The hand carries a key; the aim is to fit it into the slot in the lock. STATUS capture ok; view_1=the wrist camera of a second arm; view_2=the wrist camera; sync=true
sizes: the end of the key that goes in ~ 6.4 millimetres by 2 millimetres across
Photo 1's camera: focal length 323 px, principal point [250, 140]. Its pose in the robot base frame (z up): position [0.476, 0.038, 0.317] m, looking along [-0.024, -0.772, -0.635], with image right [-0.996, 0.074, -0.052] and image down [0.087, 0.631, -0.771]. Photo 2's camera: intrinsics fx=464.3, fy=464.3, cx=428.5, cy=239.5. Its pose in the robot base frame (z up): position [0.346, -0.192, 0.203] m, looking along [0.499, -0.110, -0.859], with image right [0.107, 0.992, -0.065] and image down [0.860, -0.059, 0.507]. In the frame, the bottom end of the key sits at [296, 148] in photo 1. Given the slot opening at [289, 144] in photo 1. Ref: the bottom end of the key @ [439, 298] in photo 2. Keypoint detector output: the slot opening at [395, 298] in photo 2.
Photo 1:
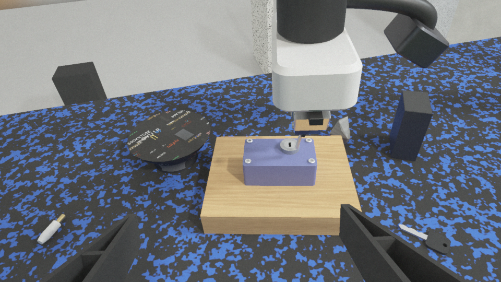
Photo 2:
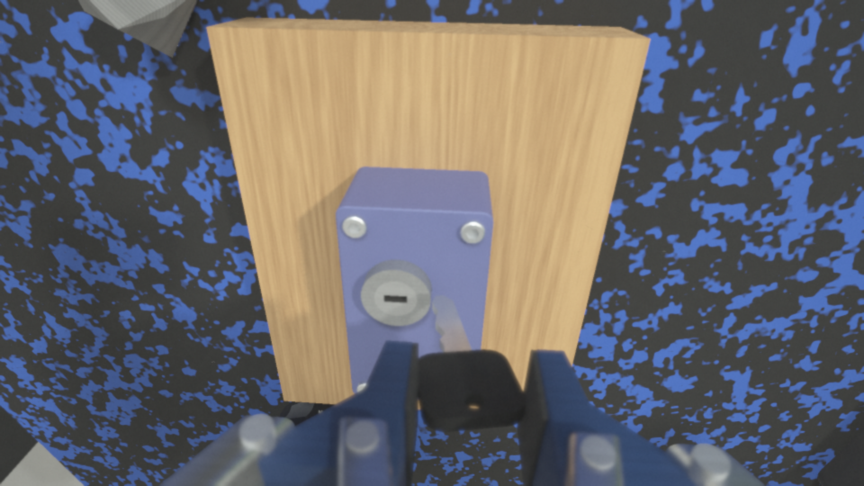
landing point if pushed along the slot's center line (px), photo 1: [295, 152]
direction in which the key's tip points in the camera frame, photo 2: [-0.13, -0.36, 0.92]

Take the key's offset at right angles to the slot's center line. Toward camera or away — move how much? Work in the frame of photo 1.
12.2 mm away from the camera.

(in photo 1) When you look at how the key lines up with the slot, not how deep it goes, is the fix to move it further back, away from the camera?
Yes
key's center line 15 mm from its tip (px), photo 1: [299, 138]
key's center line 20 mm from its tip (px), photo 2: [452, 340]
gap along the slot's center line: 6.0 mm
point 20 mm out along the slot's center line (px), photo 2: [385, 347]

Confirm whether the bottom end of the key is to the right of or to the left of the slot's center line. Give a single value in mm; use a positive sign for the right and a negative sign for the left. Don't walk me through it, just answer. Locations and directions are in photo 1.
6.5

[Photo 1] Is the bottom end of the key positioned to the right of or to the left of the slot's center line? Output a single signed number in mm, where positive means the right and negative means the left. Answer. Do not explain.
6.5

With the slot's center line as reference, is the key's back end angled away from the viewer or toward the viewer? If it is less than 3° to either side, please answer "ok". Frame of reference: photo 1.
toward

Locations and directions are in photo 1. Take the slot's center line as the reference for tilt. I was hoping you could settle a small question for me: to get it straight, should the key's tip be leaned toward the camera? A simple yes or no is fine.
Yes

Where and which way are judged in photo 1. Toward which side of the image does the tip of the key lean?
Left

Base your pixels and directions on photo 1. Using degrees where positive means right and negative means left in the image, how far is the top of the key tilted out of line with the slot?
10°
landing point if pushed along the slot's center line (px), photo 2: [440, 285]
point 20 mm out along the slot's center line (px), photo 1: [290, 129]

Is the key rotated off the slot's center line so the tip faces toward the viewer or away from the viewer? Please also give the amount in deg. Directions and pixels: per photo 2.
11° away

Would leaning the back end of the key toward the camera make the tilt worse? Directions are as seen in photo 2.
Yes
